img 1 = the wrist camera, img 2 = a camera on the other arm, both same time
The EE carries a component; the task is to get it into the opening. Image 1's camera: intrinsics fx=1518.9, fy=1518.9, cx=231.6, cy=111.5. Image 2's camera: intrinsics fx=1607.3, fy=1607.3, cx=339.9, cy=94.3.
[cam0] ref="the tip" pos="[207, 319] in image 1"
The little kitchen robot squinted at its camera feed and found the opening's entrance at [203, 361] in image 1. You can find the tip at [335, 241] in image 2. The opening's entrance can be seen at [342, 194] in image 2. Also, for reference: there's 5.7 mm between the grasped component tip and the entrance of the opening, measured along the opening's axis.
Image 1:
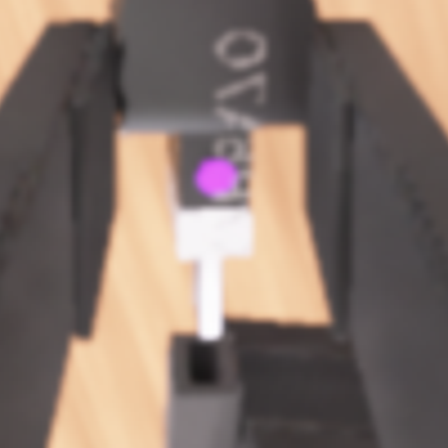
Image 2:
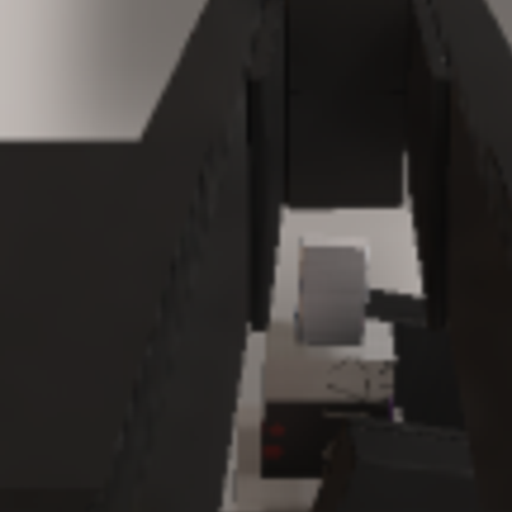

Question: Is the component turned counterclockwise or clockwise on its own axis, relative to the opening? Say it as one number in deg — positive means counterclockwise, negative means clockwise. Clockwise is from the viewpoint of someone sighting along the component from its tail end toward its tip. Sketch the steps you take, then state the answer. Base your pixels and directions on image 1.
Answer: Across its tip, its midline runs from [196, 320] to [218, 318]
Matched to the opening, that would run from [196, 319] to [218, 318]
So it's rolled about 2° counterclockwise
Answer: 2

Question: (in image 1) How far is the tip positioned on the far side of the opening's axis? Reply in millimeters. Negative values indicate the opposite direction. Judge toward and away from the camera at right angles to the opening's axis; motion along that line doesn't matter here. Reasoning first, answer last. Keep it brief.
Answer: Image 1: tip at [207, 319], opening at [203, 361]
Image 2: tip at [335, 241], opening at [342, 194]
Let g be the gap along the axis, d the offset away from image 1's camera, and s the offset to the right in image 1
s ≈ 0.2 mm
In image 1 it looks 5.0 mm out along the axis: 0.8 g + 0.6 d = 5.0
In image 2 it looks -0.7 mm across the axis (right is positive): -0.98 d + 0.2 s = -0.7
Solving: g = 5.7 mm, d = 0.8 mm
Answer: 0.8

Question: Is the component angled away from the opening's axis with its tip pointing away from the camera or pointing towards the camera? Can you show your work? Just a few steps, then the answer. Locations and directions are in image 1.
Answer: If it were straight, the component would be seen about 55° from end-on
It's seen about 57° from end-on
Its tail end leans 57 - 55 = 2° away from the camera, so its tip points towards the camera
Answer: towards
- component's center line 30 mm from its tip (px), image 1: [207, 88]
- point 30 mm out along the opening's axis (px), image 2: [338, 422]
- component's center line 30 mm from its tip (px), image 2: [322, 458]
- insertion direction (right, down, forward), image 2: [0.02, -0.92, -0.39]
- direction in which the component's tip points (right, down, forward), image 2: [0.05, -0.90, -0.42]
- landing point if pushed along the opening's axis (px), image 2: [336, 196]
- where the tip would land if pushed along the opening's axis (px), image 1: [205, 358]

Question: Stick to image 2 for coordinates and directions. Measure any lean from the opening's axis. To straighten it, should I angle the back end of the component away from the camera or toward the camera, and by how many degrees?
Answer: Toward the camera, 2 degrees

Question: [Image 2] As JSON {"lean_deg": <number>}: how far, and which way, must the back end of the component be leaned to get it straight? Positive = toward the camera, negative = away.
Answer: {"lean_deg": 2}
